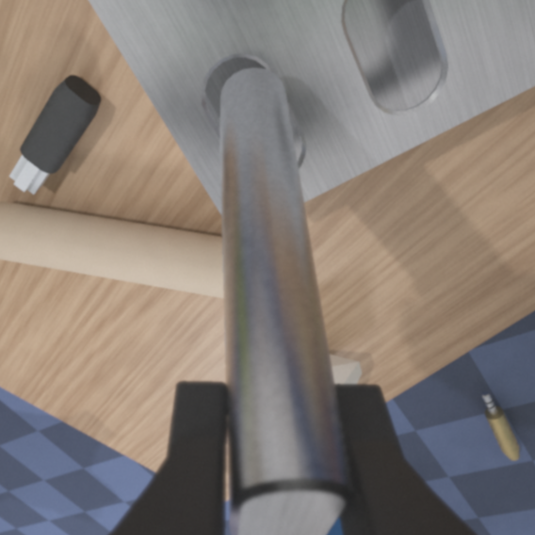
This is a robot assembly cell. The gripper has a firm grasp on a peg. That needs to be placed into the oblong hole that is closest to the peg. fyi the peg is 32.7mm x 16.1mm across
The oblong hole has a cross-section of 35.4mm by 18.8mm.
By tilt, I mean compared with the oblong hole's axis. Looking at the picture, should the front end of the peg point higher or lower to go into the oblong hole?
lower

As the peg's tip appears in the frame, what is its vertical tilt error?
Tip tilted up

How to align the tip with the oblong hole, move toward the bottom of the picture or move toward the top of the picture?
Down

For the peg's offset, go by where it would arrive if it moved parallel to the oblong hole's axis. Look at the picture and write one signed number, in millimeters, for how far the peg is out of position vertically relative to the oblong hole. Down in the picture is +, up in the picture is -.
-1.5 mm

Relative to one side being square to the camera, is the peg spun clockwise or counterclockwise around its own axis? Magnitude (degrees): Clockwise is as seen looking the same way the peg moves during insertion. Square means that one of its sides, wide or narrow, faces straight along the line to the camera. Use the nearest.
7° clockwise

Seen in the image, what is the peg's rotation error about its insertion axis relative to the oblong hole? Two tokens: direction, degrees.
clockwise 30

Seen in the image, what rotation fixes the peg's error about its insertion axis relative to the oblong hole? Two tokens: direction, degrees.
anticlockwise 30

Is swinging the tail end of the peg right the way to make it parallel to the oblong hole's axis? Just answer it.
No

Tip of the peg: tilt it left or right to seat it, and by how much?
Right by 2°
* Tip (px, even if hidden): (251, 124)
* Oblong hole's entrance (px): (254, 123)
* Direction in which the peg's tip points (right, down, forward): [-0.02, -0.79, 0.62]

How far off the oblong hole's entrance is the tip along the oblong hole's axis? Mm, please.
Can't tell exactly from nearly end-on: probably 0 to 10 mm. A side view would help.
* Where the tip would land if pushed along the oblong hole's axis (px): (250, 118)
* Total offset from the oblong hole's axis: 2.0 mm
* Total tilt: 20°
